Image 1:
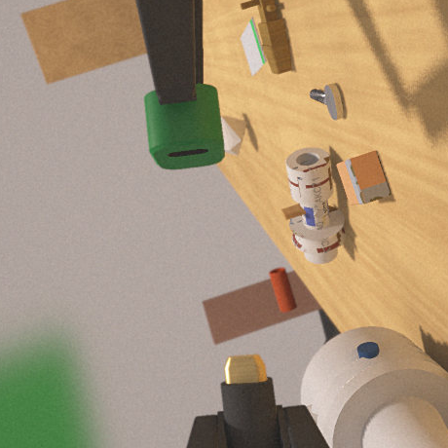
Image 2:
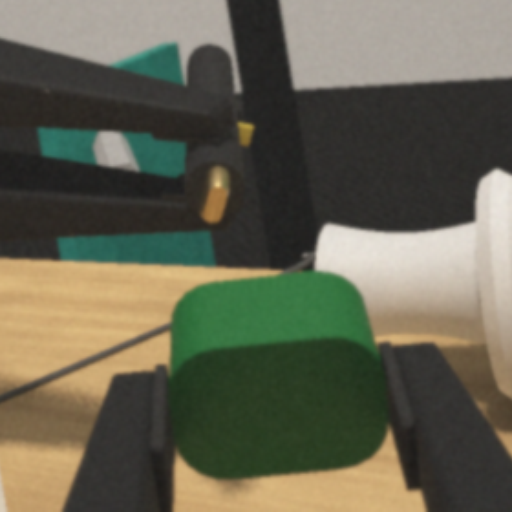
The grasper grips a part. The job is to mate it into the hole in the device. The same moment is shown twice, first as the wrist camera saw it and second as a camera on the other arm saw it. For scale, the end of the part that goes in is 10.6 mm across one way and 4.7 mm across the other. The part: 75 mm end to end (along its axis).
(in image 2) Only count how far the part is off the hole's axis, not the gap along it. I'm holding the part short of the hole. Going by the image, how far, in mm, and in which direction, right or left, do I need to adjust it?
2.0 mm, right

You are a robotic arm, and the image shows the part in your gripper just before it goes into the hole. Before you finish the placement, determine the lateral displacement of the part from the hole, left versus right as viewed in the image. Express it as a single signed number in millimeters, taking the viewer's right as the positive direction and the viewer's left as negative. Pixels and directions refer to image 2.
-2.0 mm
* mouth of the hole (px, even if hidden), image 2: (234, 337)
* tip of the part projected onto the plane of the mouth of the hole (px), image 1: (217, 146)
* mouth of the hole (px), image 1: (187, 152)
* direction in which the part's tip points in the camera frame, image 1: [-0.11, -0.98, 0.18]

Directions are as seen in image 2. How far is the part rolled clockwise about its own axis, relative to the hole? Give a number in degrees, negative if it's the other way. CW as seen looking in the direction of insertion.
-20

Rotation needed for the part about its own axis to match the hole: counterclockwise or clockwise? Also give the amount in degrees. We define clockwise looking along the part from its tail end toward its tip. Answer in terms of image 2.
clockwise, 20°

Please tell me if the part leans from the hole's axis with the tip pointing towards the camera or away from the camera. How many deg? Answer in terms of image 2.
0°

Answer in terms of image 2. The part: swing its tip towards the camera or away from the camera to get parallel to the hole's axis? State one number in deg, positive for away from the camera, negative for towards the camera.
0
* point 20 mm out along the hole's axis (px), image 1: (196, 225)

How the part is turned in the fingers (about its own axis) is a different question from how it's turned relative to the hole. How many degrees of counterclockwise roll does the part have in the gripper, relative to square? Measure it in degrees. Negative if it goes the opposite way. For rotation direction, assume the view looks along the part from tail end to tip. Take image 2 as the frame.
+20
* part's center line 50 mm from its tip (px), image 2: (211, 103)

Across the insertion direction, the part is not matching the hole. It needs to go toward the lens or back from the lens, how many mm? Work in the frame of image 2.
Toward the lens, 8.4 mm.
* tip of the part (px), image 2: (215, 204)
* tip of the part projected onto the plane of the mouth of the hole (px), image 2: (223, 387)
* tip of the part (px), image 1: (243, 355)
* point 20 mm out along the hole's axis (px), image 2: (229, 261)
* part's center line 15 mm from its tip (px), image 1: (251, 419)
